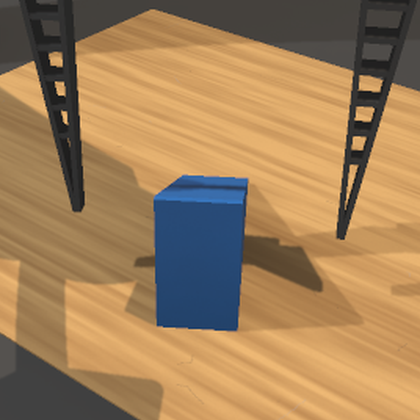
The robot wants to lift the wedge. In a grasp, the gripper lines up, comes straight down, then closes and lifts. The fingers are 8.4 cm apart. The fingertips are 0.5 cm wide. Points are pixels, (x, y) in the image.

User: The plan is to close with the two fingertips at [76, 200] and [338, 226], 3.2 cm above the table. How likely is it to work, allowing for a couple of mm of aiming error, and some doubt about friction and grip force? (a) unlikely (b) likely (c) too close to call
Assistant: b
